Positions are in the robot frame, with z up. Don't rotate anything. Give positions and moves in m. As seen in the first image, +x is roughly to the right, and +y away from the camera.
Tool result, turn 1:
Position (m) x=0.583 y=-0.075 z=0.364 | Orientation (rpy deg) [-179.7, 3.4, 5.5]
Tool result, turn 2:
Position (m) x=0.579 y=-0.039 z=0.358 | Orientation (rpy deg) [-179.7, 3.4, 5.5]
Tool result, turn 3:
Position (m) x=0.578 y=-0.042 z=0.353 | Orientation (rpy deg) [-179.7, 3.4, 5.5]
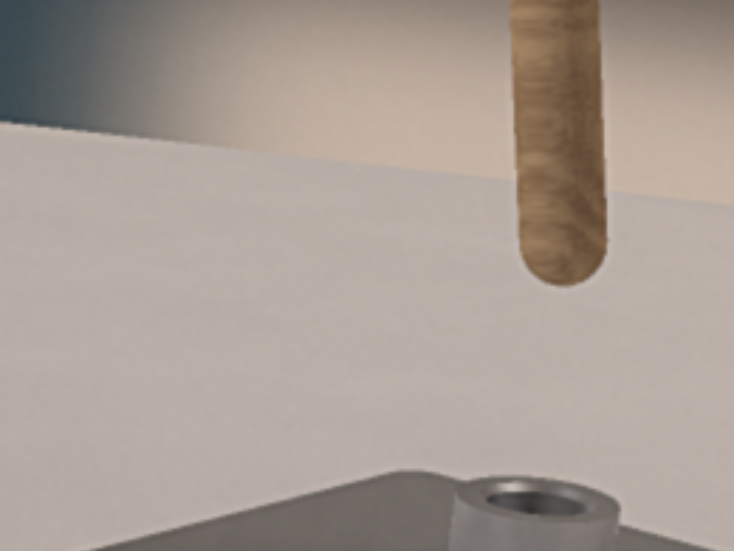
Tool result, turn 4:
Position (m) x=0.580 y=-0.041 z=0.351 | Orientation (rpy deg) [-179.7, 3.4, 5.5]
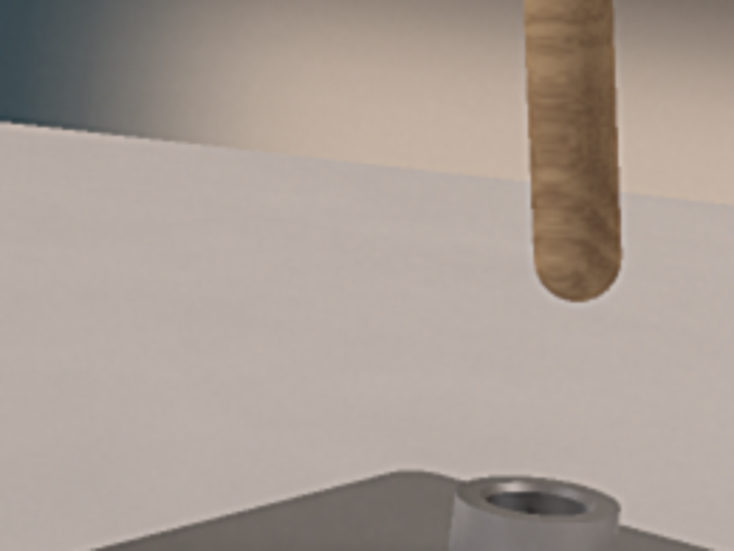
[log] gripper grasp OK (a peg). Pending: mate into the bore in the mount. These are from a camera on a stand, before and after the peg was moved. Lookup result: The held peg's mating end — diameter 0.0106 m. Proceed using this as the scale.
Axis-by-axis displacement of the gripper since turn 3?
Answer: x=0.002 y=0.001 z=-0.002
